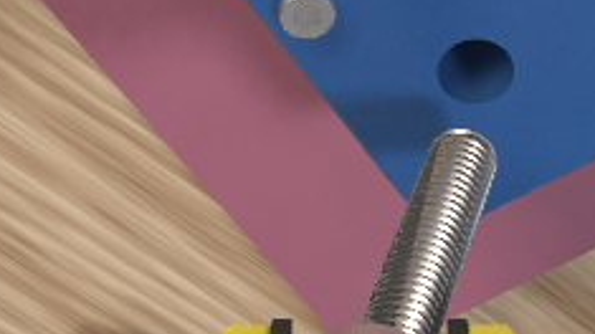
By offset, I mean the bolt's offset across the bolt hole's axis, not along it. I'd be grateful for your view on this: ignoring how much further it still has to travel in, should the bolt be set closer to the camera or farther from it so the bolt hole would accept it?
closer
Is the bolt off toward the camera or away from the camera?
away from the camera
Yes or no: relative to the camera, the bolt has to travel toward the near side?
Yes
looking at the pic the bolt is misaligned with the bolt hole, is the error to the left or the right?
to the left
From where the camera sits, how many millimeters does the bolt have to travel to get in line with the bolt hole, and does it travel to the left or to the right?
1.6 mm, to the right
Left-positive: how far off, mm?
1.6 mm
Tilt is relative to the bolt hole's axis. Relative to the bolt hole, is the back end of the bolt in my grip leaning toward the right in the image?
No
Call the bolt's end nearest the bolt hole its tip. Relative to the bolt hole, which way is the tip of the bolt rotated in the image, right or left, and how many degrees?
Right, 13 degrees
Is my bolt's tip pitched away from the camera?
Yes.
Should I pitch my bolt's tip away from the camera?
No.
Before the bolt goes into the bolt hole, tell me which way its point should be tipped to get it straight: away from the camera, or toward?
Toward
